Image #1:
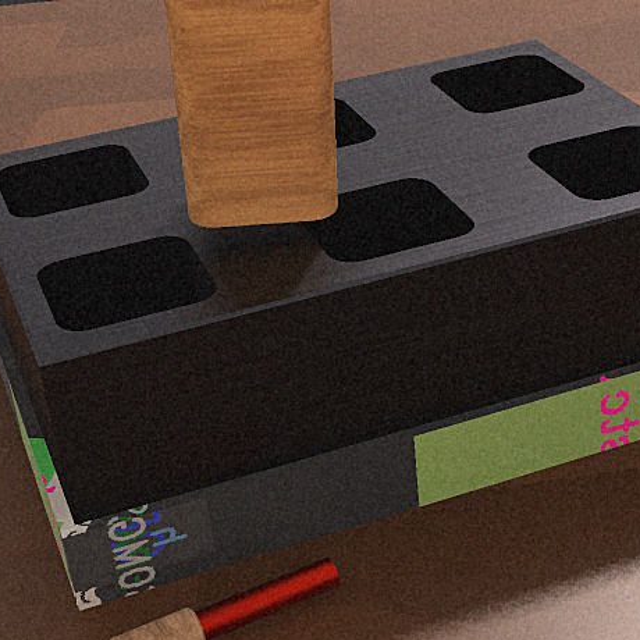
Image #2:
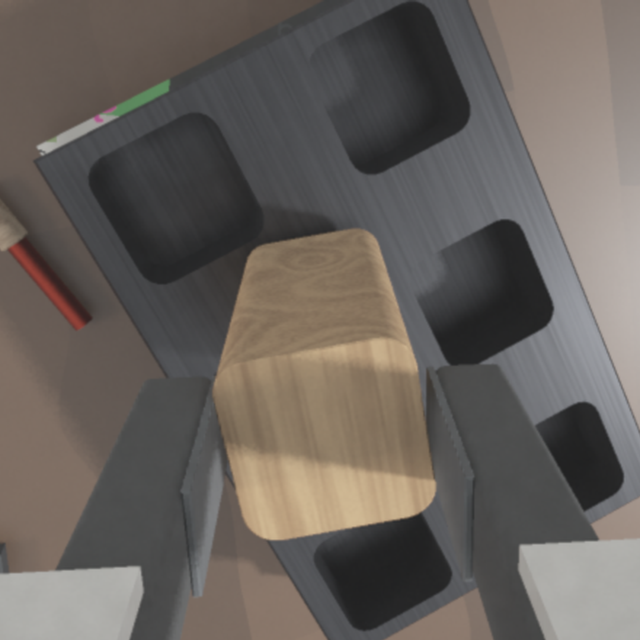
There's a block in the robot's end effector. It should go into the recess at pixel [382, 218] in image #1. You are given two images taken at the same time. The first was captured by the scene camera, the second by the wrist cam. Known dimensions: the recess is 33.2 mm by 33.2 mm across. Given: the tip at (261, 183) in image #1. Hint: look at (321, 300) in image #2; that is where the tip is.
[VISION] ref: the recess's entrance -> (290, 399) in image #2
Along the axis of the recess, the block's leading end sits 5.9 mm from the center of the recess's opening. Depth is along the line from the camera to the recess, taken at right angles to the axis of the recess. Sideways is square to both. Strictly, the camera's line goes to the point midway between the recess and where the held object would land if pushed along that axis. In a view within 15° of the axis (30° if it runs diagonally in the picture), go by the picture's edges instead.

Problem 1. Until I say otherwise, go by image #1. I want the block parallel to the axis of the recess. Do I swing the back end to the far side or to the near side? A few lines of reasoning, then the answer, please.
Tip at (261, 183)
30 mm back along its center line: (252, 63)
If it were straight, that would be at (244, 55)
The difference has a component of 7.5 px to the near side
At about 1.62 px/mm, that's 7.5 / 1.62 = 4.6 mm
Its back end leans asin(4.6 / 30) = 9° that way, so its tip points to the far side
=> far side
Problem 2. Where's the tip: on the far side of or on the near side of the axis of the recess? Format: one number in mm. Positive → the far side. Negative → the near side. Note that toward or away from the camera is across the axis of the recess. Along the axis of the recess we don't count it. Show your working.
Image #1: tip at (261, 183), recess at (382, 218)
Image #2: tip at (321, 300), recess at (290, 399)
Let g be the gap along the axis, d the offset away from image #1's camera, and s the offset to the right in image #1
s ≈ -25.9 mm
In image #1 it looks 10.0 mm out along the axis: 0.9 g + 0.44 d + 0.02 s = 10.0
In image #2 it looks 16.0 mm across the axis (right is positive): 0.99 d - 0.17 s = 16.0
Solving: g = 6.0 mm, d = 11.7 mm
=> 11.7
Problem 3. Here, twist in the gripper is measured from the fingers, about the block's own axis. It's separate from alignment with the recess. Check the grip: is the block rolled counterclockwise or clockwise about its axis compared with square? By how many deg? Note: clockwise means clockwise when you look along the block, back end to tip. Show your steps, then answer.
Across its tip, its midline runs from (188, 188) to (333, 178)
Square in the fingers, that would run from (188, 182) to (334, 184)
So it's rolled about 8° counterclockwise
=> counterclockwise, 8 deg
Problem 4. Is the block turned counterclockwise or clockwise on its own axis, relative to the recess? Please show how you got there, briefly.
Across its tip, its midline runs from (188, 188) to (333, 178)
Matched to the recess, that would run from (190, 199) to (329, 167)
So it's rolled about 16° clockwise
=> clockwise
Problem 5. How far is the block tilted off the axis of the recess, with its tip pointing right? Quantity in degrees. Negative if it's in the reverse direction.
-3
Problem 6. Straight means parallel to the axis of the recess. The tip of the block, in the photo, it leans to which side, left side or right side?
left
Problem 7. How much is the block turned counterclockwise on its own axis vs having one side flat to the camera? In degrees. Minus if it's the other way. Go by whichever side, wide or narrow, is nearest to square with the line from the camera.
0
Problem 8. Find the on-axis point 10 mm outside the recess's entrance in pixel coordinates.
(379, 176)
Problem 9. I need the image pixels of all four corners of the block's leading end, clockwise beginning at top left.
(187, 149), (328, 139), (340, 219), (188, 230)
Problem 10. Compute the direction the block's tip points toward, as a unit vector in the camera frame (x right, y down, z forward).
[0.02, 0.78, 0.63]
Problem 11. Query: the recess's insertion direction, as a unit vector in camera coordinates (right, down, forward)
[0.08, 0.86, 0.50]
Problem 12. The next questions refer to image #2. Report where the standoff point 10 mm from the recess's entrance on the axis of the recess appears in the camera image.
(295, 412)
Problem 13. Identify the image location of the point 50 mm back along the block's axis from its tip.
(324, 373)
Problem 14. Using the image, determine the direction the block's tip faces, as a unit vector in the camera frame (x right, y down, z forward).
[-0.07, -0.36, 0.93]
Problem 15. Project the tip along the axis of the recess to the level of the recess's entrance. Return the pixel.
(317, 295)
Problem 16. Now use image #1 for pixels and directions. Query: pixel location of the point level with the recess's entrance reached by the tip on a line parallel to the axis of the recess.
(264, 207)
